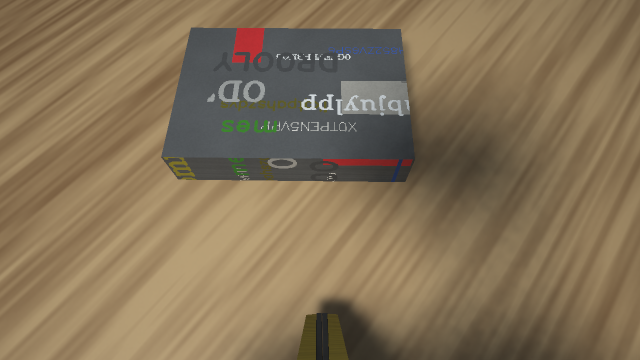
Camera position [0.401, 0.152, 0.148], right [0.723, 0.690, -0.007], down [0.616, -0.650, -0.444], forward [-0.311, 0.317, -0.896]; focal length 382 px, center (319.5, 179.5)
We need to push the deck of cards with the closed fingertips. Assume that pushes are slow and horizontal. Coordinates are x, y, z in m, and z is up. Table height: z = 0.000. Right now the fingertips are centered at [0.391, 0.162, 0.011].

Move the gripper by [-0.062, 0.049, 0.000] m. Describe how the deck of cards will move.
It slides along with almost no turn.

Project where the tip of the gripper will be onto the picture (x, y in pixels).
[295, 128]

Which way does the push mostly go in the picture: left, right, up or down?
up

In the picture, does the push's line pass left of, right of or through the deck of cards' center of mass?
Through it

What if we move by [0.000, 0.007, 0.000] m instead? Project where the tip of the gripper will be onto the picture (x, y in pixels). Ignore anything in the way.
[336, 305]

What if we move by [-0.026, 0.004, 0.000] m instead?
[277, 262]

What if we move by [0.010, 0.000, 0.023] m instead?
[347, 338]

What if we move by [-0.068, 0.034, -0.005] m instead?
[261, 148]

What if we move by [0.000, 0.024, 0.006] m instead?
[370, 266]
